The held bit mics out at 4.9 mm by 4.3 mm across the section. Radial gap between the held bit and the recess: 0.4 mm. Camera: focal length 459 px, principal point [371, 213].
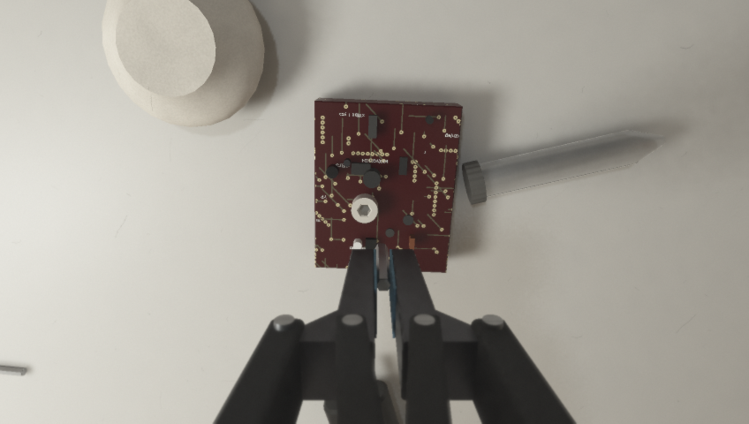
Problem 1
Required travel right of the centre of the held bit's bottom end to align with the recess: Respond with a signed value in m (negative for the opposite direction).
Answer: -0.0077

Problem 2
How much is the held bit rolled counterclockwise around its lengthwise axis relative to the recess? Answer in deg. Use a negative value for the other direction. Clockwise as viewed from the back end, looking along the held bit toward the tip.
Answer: 2

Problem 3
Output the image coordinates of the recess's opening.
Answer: [364, 210]

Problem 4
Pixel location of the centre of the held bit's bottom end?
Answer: [381, 248]

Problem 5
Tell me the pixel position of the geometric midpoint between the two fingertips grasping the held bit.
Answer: [382, 270]

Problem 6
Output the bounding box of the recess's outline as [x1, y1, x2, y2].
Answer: [358, 205, 370, 215]

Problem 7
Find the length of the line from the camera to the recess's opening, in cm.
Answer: 21.0 cm

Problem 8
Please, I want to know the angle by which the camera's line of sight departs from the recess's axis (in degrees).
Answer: 18 degrees

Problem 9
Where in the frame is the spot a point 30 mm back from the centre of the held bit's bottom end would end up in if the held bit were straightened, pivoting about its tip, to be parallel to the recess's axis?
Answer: [381, 286]

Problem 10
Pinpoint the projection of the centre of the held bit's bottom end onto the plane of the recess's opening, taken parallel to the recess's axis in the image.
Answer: [381, 211]
